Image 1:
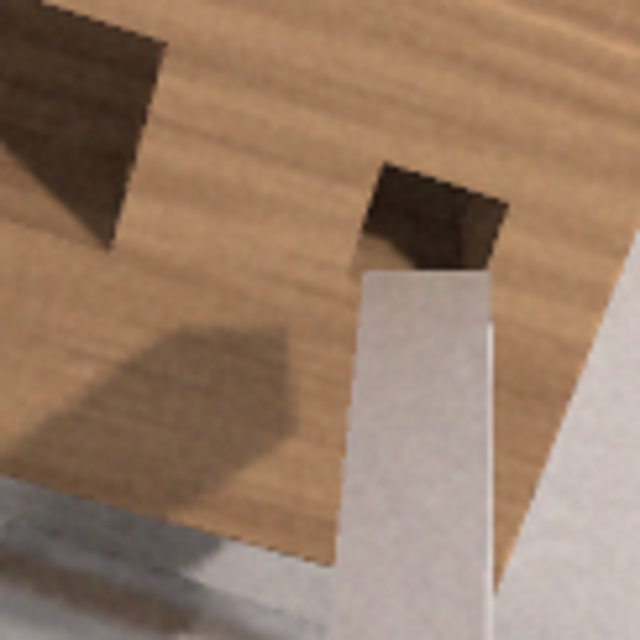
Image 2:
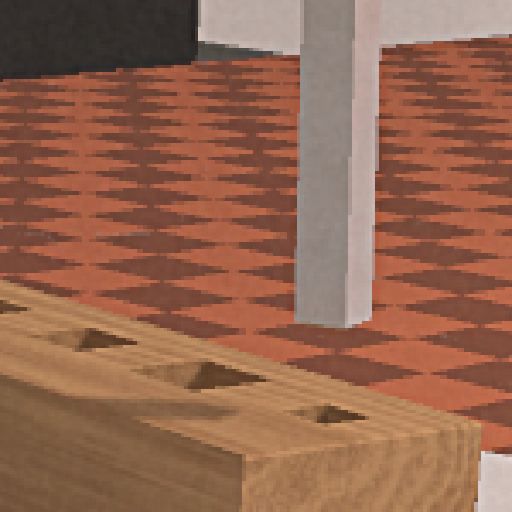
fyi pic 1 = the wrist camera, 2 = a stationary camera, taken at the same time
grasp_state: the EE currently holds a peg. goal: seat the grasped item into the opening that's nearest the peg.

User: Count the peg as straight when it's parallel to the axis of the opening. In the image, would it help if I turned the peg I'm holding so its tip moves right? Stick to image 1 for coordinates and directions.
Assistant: No

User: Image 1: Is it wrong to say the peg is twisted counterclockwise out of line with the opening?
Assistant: No
